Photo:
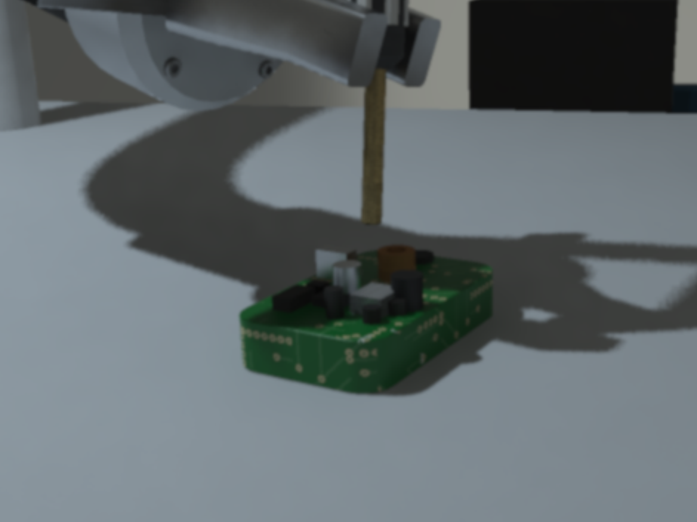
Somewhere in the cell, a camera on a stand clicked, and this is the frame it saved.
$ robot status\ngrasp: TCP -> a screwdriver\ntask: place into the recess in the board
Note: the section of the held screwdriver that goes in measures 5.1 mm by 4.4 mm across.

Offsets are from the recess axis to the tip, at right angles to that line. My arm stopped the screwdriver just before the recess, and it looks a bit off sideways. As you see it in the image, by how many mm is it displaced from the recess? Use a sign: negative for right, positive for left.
+5.9 mm
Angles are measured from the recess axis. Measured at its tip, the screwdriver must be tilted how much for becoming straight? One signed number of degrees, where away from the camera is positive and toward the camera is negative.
+6°
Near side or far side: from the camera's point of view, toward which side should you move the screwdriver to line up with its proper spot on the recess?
Far side
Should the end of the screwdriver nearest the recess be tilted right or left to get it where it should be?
right
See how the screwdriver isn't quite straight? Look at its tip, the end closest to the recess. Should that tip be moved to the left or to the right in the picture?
Right
